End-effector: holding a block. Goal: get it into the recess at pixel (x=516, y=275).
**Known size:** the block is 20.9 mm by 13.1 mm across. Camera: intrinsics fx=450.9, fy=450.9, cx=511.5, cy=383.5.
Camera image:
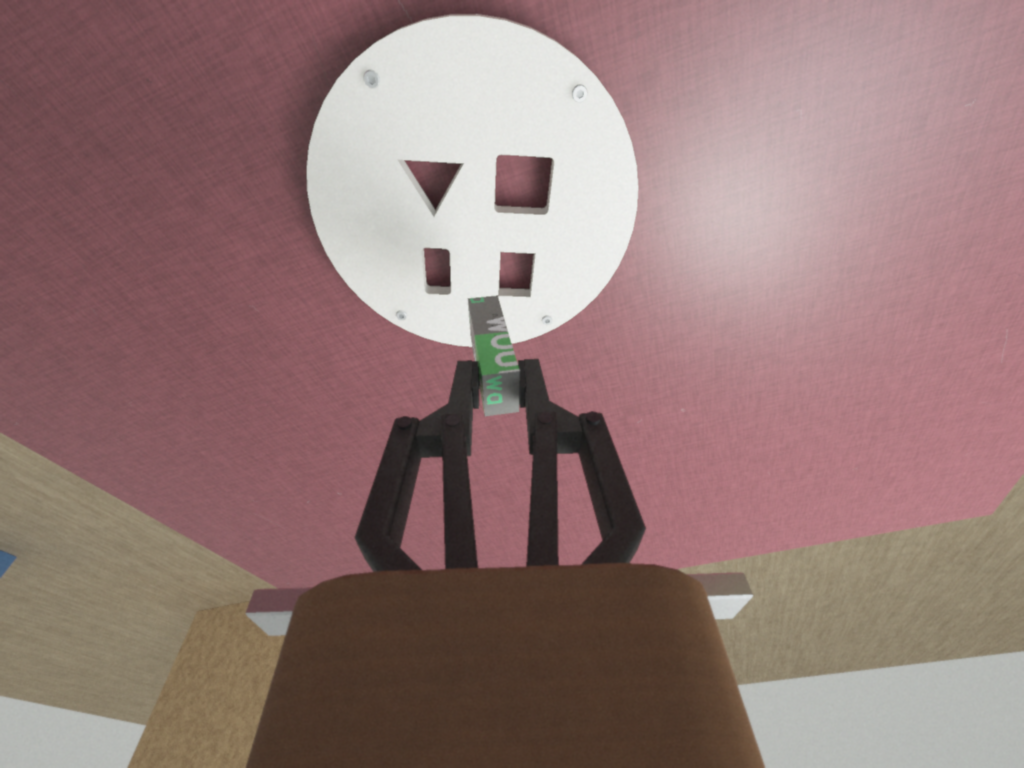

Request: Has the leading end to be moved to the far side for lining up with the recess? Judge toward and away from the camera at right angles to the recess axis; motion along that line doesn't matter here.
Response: yes
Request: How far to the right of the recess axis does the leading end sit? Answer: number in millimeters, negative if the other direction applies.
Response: -15.9
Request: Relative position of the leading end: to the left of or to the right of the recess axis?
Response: left
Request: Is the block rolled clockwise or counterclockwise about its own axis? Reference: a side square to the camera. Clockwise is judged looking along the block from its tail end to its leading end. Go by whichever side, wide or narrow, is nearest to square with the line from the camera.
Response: clockwise
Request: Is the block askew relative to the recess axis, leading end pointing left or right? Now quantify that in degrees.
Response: left, 8 degrees
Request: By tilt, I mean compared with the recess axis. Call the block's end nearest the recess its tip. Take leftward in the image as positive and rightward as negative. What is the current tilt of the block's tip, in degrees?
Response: 8°
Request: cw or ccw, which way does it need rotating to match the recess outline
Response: cw
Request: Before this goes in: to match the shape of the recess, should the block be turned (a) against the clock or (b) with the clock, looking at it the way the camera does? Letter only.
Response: b
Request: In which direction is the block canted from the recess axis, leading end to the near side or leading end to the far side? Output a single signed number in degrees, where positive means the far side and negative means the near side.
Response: 0
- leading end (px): (483, 316)
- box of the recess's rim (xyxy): [497, 251, 535, 297]
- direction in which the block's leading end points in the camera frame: [-0.18, -0.68, 0.71]
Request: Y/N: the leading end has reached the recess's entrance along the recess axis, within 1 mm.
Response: no
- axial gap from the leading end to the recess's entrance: 39.0 mm
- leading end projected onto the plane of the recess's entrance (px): (484, 271)
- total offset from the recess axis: 16.1 mm
